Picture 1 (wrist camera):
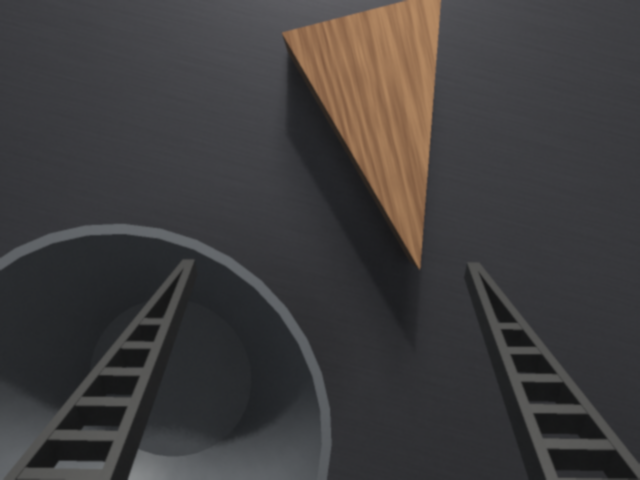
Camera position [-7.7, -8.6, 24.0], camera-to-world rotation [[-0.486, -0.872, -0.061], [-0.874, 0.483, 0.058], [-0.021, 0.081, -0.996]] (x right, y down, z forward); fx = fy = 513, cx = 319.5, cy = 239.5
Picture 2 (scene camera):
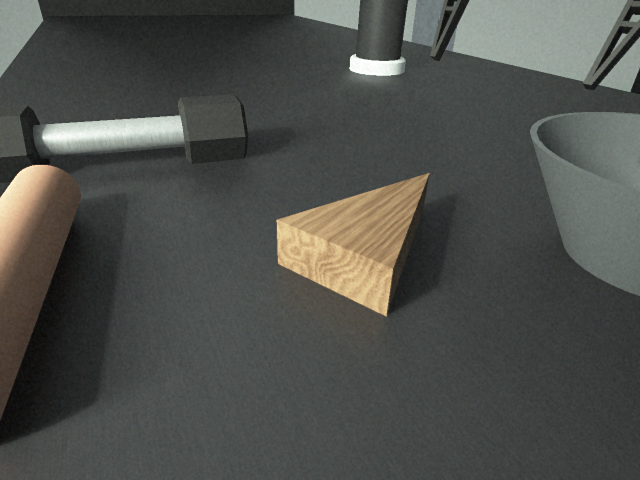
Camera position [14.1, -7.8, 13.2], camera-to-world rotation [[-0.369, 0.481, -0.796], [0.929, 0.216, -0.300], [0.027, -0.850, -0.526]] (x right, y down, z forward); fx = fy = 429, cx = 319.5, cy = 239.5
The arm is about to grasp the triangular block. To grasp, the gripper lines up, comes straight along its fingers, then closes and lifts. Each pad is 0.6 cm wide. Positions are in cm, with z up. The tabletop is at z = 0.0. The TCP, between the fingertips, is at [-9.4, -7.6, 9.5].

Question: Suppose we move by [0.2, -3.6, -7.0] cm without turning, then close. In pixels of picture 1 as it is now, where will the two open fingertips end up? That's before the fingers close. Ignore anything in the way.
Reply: [311, 200] and [496, 201]

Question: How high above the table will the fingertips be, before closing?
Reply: 2.4 cm

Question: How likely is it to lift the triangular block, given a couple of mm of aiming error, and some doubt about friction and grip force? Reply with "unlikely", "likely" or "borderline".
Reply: likely

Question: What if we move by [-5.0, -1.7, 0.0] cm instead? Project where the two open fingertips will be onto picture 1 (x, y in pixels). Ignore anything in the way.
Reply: [331, 387] and [598, 391]

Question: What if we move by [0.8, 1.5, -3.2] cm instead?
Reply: [172, 253] and [392, 256]

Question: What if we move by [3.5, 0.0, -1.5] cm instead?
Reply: [152, 163] and [399, 165]

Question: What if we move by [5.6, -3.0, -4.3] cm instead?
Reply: [222, 76] and [436, 77]

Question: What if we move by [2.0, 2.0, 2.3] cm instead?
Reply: [61, 247] and [377, 251]

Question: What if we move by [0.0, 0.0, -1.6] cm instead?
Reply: [209, 260] and [452, 262]

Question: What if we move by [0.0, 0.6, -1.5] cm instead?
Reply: [193, 269] and [437, 271]
